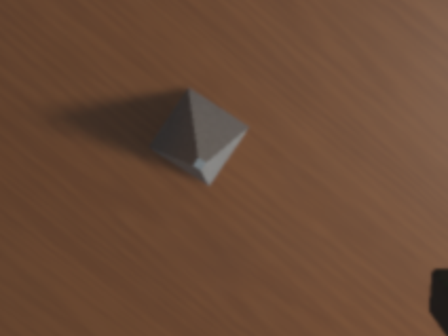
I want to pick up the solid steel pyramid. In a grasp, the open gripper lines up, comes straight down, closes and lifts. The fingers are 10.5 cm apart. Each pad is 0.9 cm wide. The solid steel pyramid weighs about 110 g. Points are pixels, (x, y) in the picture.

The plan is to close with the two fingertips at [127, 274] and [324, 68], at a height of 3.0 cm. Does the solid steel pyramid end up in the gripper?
No
